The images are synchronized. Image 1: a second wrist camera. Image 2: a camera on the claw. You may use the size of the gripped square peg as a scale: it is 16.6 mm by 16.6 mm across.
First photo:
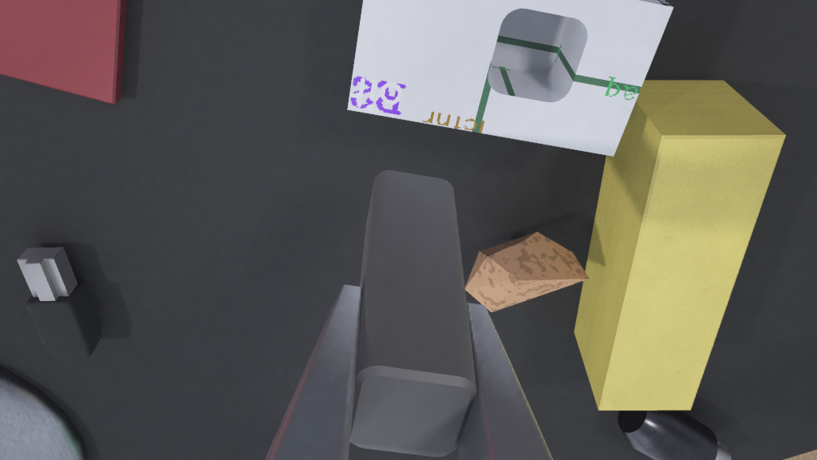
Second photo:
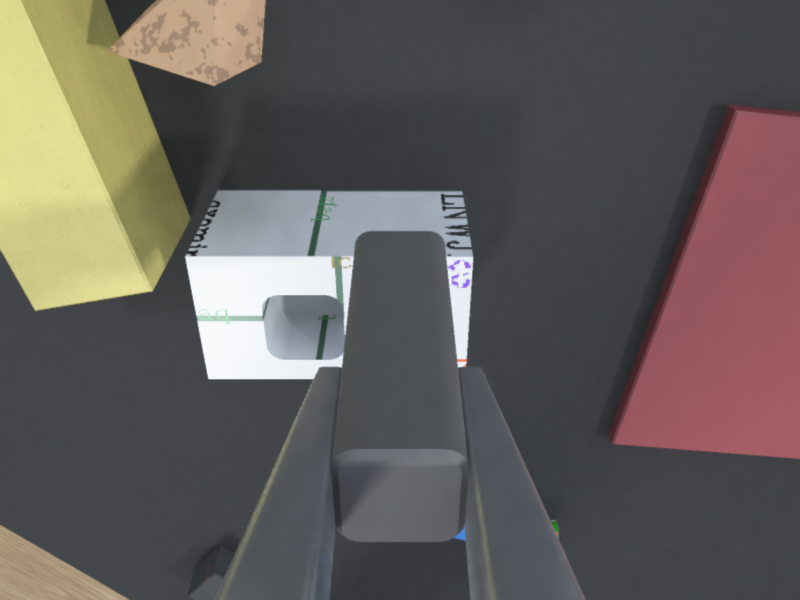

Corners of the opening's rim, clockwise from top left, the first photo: [506, 4], [593, 21], [564, 105], [483, 90]
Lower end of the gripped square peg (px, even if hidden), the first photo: [409, 206]
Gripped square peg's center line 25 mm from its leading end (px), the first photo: [409, 279]
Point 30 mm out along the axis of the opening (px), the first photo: [564, 112]
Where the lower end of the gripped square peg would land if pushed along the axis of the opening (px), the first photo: [409, 160]
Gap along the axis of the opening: 21.4 mm
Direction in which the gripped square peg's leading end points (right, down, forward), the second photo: [0.00, -0.55, 0.83]
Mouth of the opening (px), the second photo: [304, 328]
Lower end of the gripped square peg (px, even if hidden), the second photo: [400, 267]
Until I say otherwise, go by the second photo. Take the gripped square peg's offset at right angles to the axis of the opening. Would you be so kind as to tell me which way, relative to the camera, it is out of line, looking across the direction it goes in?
Toward the camera
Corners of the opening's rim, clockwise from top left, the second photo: [259, 294], [342, 294], [346, 360], [268, 360]
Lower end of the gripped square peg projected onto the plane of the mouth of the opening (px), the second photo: [400, 216]
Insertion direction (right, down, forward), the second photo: [0.00, -0.55, 0.83]
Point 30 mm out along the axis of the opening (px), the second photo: [287, 415]
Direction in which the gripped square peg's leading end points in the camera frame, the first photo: [0.00, -0.55, 0.83]
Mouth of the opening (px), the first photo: [536, 57]
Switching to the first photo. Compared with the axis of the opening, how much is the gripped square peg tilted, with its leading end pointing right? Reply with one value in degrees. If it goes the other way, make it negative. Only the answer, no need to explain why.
0
